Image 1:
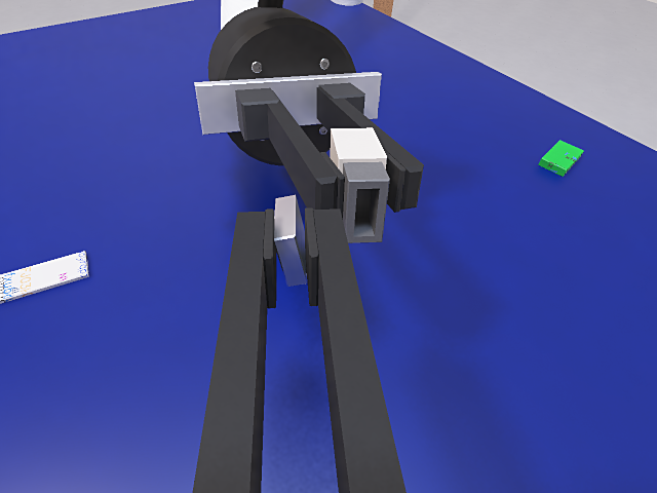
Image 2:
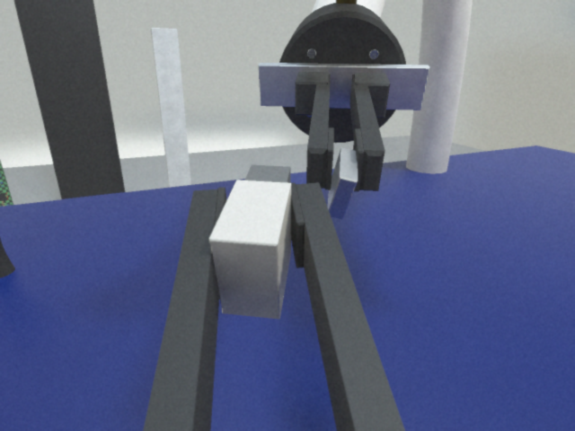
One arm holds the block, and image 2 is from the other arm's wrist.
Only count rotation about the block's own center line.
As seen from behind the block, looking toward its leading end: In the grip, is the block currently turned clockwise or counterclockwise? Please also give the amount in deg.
11° counterclockwise

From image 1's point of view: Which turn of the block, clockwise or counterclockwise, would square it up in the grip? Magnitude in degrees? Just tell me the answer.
11° clockwise

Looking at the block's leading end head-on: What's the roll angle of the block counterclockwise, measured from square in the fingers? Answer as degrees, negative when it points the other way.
-11
